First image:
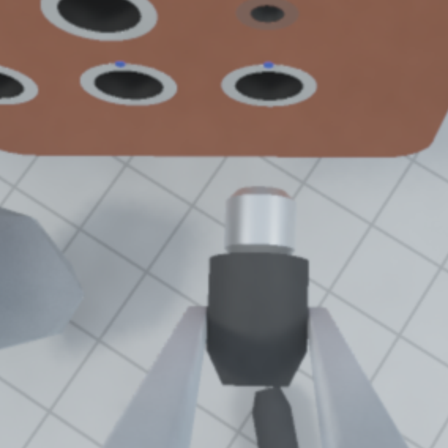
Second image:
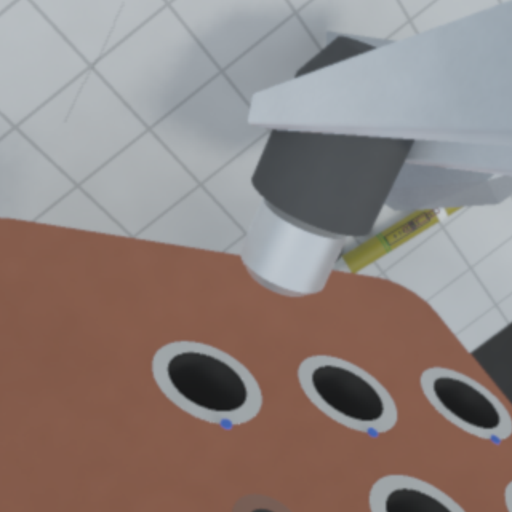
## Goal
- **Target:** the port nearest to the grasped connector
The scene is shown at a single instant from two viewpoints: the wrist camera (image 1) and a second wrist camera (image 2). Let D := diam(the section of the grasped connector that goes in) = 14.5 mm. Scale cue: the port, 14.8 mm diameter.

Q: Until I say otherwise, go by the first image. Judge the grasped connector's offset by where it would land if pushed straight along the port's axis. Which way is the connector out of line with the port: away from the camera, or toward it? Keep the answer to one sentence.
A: It is out of line toward the camera.

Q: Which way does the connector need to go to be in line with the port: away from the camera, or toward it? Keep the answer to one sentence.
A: It needs to go away from the camera.

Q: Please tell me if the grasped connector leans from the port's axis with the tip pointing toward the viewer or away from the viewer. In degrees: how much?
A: toward, 5 degrees

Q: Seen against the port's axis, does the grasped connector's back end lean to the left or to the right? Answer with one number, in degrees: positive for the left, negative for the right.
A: 1
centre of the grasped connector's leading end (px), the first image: (261, 192)
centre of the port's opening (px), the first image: (269, 86)
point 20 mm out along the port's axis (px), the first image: (268, 175)
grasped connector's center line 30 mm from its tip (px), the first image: (256, 339)
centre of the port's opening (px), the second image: (207, 380)
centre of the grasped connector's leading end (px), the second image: (276, 278)
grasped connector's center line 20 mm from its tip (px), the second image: (326, 168)
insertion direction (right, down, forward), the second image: [-0.37, 0.85, 0.37]
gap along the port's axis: 25 mm
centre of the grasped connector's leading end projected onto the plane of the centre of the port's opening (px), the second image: (219, 393)
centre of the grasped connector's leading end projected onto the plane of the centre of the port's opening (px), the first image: (262, 80)

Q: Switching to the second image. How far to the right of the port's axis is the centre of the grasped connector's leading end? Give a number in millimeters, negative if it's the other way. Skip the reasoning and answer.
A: 3

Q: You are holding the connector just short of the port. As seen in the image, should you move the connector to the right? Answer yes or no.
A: No

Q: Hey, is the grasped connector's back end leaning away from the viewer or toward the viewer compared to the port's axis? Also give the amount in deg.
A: away, 4 degrees

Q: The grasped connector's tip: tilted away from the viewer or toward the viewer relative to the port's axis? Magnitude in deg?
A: toward, 4 degrees
